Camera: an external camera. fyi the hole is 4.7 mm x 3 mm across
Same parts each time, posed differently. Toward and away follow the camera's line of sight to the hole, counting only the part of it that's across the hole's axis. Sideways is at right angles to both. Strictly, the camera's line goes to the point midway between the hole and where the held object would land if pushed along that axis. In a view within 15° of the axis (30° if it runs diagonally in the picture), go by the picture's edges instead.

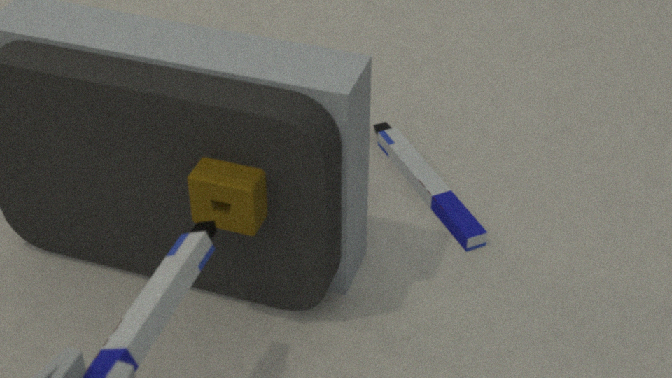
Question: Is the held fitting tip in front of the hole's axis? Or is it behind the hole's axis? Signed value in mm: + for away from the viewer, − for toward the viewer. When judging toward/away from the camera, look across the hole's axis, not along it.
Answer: -3.1

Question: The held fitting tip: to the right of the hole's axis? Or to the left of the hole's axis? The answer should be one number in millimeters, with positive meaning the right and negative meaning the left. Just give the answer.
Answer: 0.1

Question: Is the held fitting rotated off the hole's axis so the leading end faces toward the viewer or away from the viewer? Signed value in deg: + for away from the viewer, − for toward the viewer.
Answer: 0

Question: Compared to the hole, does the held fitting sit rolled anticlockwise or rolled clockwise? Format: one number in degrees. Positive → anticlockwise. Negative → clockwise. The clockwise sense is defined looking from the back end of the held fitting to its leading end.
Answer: 23
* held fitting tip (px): (209, 225)
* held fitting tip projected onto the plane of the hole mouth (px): (227, 198)
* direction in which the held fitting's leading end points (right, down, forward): [0.32, -0.59, 0.74]

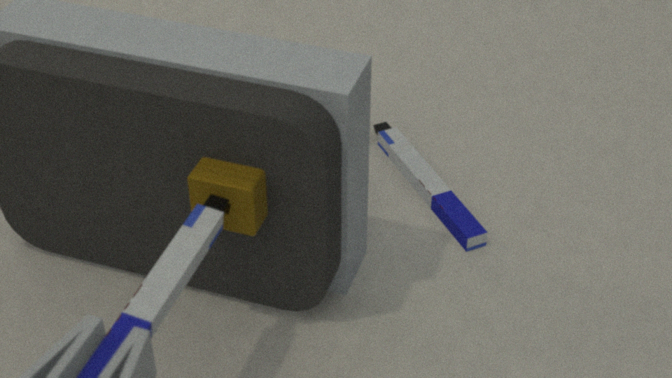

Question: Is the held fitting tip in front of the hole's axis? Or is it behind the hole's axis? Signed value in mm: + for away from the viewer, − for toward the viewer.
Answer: -1.6

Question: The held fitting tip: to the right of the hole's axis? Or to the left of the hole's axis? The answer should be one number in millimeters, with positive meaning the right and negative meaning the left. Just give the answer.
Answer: -0.8

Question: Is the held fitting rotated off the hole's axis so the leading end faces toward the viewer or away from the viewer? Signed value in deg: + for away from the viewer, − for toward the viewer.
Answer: -1

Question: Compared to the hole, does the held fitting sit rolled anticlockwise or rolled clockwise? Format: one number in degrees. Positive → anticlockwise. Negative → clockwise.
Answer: -7
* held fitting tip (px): (220, 200)
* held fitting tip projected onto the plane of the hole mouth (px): (220, 200)
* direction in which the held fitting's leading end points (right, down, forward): [0.32, -0.60, 0.73]

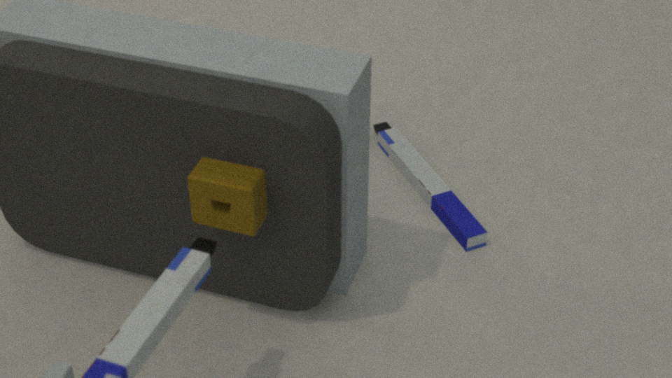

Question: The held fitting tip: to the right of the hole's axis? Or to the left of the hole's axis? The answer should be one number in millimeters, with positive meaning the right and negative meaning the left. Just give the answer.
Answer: 2.0

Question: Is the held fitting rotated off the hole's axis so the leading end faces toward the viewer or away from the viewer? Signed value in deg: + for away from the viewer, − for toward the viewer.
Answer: 1

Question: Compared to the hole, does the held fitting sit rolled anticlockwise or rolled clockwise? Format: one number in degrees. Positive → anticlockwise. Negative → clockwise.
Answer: 0
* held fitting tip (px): (208, 243)
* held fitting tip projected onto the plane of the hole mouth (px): (229, 212)
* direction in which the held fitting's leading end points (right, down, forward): [0.35, -0.56, 0.75]

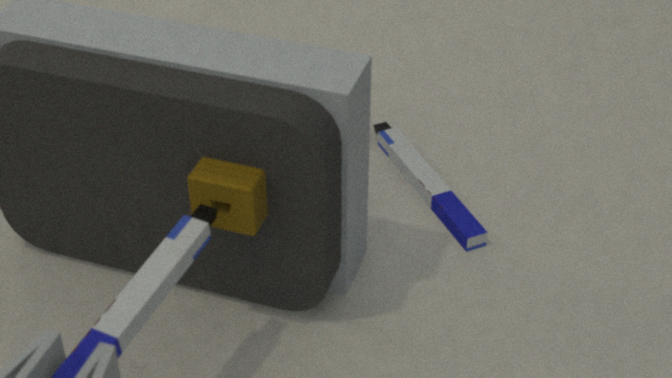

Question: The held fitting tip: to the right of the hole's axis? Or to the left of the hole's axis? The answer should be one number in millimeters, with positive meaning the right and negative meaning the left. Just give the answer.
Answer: -1.4

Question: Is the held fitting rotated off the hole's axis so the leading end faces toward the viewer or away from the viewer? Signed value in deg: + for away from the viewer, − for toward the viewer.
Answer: -8

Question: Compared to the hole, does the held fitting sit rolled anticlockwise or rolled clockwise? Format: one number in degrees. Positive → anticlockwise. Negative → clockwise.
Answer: 0
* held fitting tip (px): (210, 210)
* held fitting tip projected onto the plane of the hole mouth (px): (214, 204)
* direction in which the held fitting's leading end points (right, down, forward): [0.43, -0.63, 0.64]

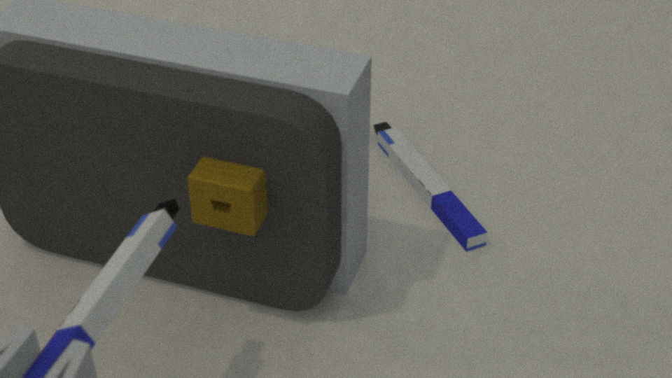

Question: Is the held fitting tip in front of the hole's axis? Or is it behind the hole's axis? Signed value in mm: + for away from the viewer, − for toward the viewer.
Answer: -3.9

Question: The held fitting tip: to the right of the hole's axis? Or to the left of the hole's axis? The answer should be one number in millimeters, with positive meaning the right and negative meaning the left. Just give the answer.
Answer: -8.3

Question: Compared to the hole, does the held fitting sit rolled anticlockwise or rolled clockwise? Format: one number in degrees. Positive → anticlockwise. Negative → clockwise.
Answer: 31
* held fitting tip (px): (171, 205)
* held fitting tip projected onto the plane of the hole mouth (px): (194, 173)
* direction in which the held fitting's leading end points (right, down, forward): [0.31, -0.59, 0.74]

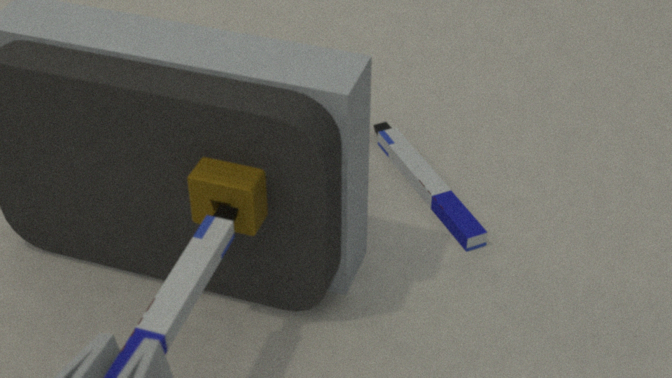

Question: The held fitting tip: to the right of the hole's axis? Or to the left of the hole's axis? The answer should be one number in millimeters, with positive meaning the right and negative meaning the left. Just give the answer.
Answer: 1.9

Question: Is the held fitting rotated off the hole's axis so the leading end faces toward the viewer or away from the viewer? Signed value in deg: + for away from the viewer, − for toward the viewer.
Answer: -1

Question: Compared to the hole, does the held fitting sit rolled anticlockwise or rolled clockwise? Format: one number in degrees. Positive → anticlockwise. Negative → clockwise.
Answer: -1
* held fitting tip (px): (230, 210)
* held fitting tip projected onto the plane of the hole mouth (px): (230, 209)
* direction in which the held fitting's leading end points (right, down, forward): [0.31, -0.62, 0.72]

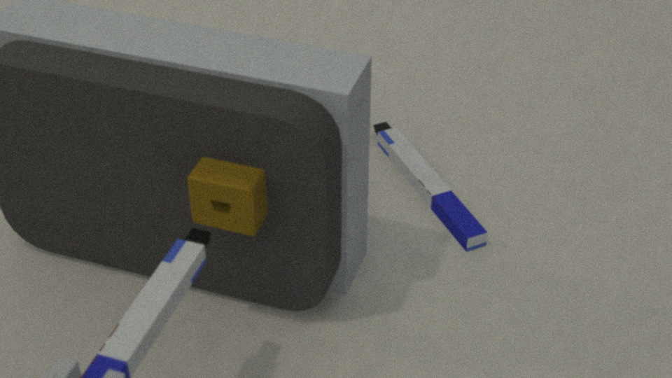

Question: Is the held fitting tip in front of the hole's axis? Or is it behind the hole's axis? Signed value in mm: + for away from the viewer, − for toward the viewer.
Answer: 0.0

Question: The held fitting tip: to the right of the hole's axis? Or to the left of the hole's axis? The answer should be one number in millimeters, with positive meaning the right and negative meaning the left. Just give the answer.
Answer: 0.0

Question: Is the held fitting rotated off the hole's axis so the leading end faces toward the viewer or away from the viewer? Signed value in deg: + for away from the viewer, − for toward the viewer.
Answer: 0

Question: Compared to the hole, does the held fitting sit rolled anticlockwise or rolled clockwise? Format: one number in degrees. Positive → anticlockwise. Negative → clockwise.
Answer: 0
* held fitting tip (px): (202, 234)
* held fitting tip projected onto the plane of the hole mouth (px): (220, 207)
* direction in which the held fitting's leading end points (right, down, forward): [0.32, -0.59, 0.74]

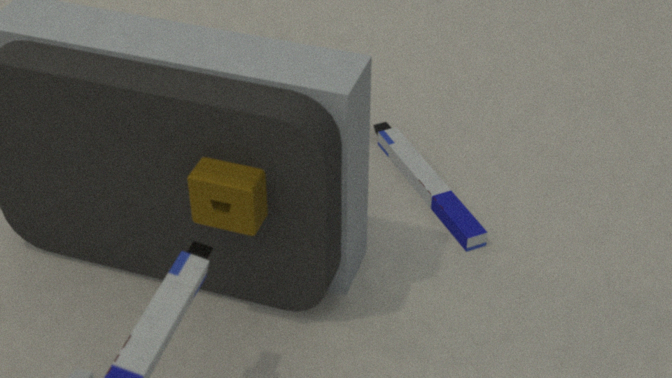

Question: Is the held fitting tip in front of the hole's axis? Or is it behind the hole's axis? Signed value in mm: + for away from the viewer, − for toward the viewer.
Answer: 0.5

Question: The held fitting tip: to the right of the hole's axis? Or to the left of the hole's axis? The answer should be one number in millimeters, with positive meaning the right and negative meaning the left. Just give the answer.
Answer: 1.6

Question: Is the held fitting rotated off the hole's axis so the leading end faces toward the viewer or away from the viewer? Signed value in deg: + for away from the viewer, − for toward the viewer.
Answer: 5

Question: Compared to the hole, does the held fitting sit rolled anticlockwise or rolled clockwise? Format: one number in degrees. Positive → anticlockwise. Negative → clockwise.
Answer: -12
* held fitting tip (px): (203, 248)
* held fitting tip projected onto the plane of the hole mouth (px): (226, 213)
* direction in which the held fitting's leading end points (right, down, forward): [0.25, -0.56, 0.79]
